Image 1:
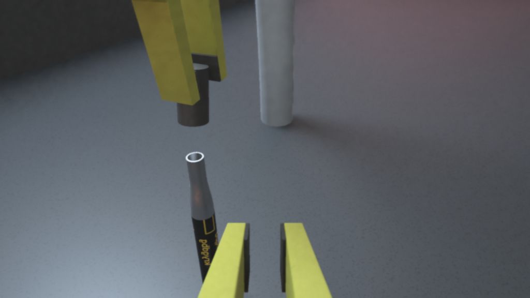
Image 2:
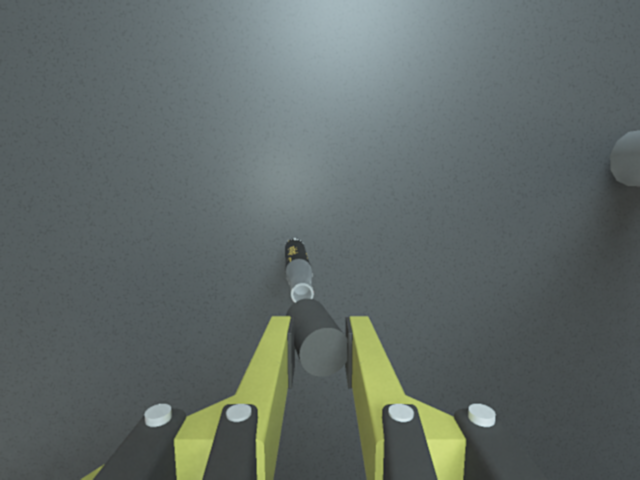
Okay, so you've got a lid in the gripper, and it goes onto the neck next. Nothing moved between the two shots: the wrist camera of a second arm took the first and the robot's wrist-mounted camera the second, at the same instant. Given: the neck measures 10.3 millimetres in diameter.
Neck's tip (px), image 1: (194, 156)
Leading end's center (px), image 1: (193, 121)
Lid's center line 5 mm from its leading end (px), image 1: (193, 112)
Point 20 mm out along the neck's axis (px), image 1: (190, 125)
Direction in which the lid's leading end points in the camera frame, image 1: [-0.05, 0.91, 0.41]
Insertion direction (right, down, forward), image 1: [0.02, 0.85, 0.53]
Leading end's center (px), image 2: (305, 318)
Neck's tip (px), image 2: (302, 294)
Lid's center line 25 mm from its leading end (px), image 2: (321, 346)
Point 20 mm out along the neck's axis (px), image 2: (304, 309)
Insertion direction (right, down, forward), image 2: [-0.10, -0.16, 0.98]
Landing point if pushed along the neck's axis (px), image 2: (302, 299)
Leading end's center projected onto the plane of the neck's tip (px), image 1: (198, 157)
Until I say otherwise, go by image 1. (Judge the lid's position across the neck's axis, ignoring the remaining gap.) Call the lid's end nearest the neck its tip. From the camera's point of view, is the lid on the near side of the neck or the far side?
The near side.
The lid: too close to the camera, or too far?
Too close
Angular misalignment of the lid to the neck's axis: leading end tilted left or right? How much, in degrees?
Left, 5.7°
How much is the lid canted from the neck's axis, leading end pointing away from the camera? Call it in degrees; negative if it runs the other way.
-6.4
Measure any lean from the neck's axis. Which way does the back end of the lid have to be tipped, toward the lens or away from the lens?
Toward the lens
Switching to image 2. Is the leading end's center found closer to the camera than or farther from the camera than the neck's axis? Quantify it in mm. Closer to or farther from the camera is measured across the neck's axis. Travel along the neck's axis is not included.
Farther, 2 mm
